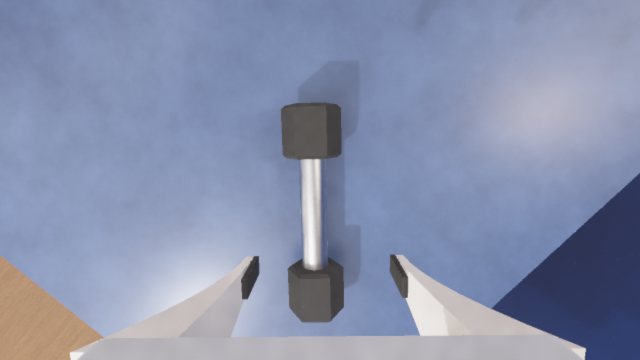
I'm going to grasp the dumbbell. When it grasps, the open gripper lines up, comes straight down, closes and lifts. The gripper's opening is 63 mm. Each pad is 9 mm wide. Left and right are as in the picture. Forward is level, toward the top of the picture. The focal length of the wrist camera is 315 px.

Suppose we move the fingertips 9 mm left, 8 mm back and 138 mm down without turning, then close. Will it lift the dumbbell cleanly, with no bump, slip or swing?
Yes

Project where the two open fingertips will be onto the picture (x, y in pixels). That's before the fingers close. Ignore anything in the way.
(279, 211) and (347, 210)

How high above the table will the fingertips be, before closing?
19 mm

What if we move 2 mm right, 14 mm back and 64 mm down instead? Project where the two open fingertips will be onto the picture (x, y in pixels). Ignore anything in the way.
(281, 245) and (372, 244)

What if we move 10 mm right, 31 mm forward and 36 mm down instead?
(287, 188) and (395, 187)

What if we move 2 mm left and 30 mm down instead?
(266, 243) and (375, 241)

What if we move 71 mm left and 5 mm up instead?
(106, 268) and (239, 267)

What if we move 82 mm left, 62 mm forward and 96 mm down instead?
(174, 134) and (256, 133)

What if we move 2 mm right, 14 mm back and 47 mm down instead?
(278, 254) and (376, 253)

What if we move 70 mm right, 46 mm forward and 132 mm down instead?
(367, 152) and (439, 151)

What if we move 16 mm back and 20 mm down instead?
(267, 277) and (381, 276)
